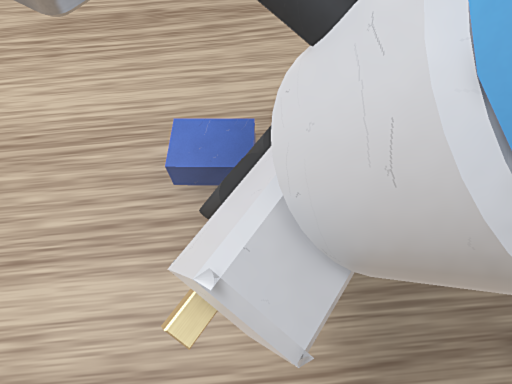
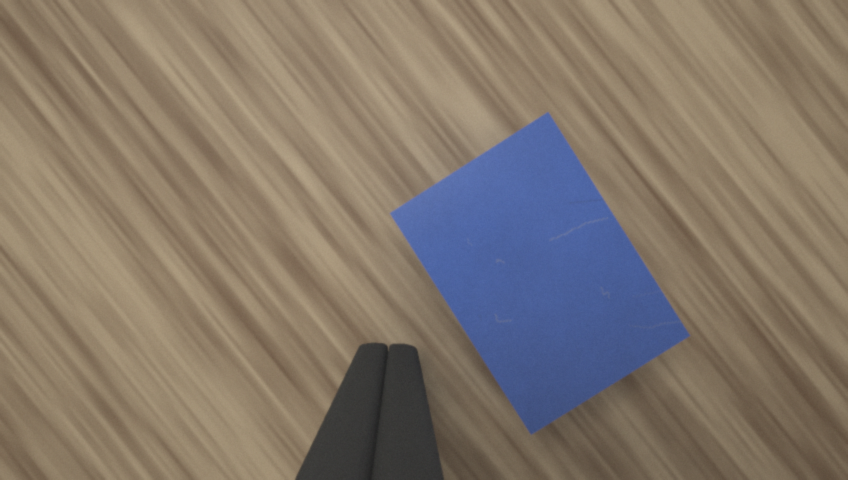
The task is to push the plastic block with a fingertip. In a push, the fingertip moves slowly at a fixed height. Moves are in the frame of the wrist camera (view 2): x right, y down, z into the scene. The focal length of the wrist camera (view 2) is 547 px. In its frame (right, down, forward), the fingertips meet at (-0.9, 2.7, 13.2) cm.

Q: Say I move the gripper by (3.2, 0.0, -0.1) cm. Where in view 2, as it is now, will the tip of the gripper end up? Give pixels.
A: (522, 352)

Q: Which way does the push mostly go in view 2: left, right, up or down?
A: right

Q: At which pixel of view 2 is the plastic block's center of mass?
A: (529, 270)

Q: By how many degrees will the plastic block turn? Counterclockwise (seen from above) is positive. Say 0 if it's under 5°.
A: 25

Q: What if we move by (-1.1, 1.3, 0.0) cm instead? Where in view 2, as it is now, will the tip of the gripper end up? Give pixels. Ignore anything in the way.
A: (341, 405)
